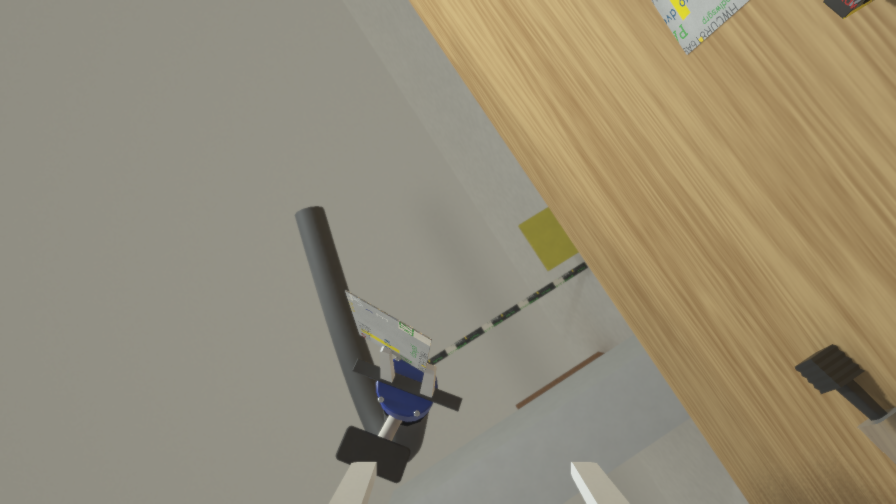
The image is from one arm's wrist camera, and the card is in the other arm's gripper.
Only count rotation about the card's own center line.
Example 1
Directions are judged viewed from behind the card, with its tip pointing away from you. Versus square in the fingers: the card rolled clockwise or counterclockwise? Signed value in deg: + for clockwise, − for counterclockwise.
-10

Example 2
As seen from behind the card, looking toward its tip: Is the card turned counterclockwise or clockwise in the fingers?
counterclockwise

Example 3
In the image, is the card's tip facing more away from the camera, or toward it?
toward
